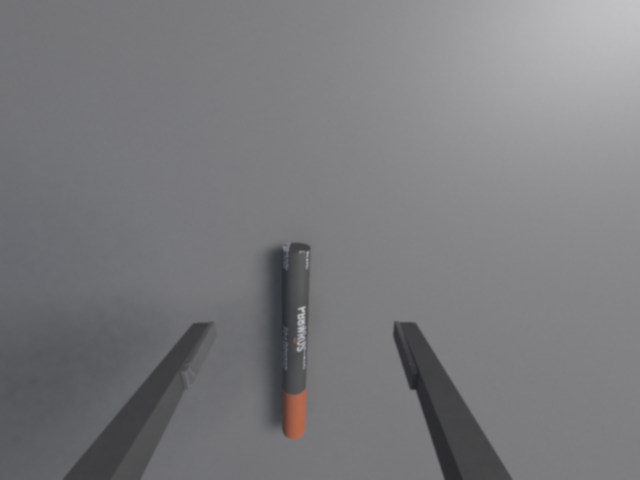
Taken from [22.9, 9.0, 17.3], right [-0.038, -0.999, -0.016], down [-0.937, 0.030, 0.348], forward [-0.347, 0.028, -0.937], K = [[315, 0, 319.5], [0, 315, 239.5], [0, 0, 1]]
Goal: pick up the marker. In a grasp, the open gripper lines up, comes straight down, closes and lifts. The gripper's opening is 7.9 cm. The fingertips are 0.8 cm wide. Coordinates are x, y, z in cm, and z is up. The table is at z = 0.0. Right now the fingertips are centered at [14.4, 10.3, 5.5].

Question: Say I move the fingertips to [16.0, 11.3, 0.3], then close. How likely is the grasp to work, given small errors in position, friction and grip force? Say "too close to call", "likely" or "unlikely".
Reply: likely

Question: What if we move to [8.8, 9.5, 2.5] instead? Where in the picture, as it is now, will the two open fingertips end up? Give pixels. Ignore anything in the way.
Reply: [259, 375] and [392, 375]
